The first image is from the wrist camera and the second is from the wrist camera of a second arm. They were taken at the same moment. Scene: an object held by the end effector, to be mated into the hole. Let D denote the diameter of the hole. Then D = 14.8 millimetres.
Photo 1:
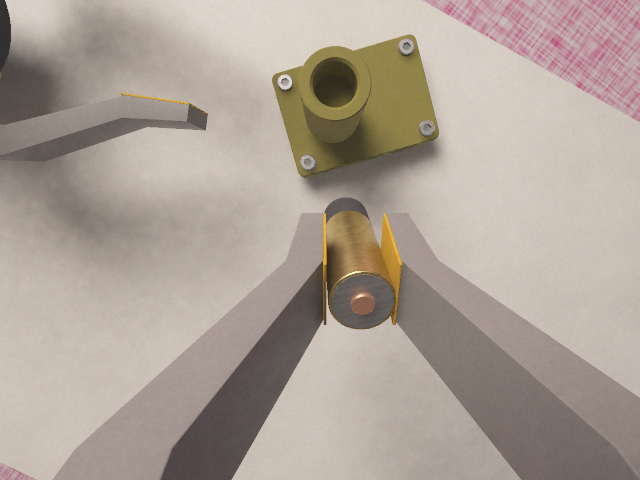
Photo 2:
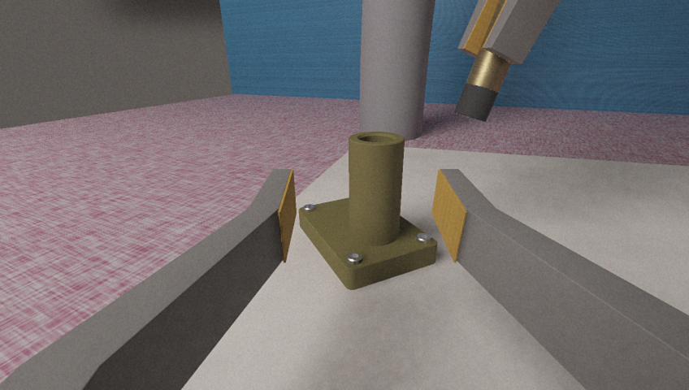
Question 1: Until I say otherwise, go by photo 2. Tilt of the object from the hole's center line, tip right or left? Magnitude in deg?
16° left
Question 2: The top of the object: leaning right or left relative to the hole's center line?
Right
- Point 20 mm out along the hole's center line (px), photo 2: [377, 88]
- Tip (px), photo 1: [345, 218]
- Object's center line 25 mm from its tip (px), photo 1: [352, 251]
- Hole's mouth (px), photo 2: [376, 137]
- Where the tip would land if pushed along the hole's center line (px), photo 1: [344, 217]
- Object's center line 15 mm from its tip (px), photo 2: [483, 83]
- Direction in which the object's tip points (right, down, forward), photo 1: [-0.02, -0.40, 0.91]
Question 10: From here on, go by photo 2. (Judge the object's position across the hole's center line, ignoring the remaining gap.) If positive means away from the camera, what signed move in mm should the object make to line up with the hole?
-20 mm
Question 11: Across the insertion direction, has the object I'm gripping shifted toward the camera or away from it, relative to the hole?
It has shifted away from the camera.
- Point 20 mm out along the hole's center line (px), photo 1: [337, 61]
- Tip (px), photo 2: [469, 117]
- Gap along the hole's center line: 6 mm
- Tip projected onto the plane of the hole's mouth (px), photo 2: [467, 130]
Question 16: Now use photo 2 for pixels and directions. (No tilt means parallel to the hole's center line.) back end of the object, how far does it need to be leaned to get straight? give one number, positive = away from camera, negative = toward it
-9°
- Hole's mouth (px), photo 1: [335, 83]
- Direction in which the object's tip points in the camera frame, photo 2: [-0.29, 0.91, 0.30]
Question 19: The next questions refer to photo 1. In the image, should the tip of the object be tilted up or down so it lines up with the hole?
down
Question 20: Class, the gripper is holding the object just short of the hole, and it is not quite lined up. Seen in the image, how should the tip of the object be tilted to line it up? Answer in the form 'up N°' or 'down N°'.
down 18°
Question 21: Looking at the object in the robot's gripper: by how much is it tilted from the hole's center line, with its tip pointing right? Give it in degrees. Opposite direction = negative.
-1
